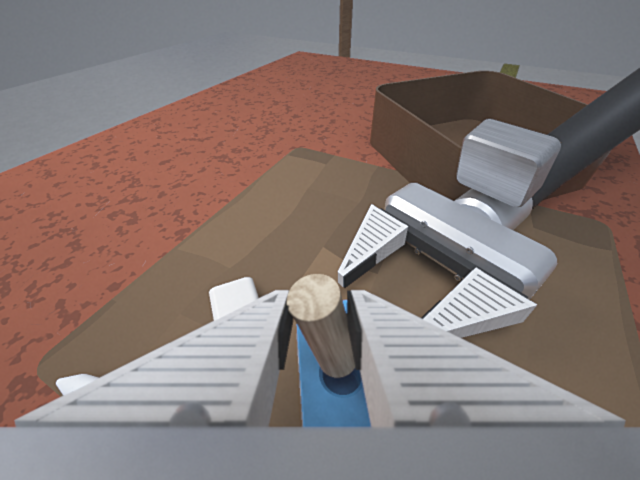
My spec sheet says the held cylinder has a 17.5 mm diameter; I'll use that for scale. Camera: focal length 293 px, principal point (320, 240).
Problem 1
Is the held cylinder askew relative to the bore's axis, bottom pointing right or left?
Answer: right

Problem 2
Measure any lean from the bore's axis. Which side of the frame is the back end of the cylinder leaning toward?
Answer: Left

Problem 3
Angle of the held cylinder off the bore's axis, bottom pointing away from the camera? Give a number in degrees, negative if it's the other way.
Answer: 3

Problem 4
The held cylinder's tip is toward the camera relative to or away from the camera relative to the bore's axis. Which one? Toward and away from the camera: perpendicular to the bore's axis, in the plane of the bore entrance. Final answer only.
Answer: away
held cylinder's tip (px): (337, 356)
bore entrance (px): (342, 372)
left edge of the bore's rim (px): (322, 369)
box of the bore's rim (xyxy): [322, 353, 362, 393]
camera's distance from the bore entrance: 14.4 cm
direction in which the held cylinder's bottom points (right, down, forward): [0.21, 0.68, 0.70]
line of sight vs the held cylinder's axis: 24°
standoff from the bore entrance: 8 mm
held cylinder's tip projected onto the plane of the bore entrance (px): (337, 363)
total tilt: 11°
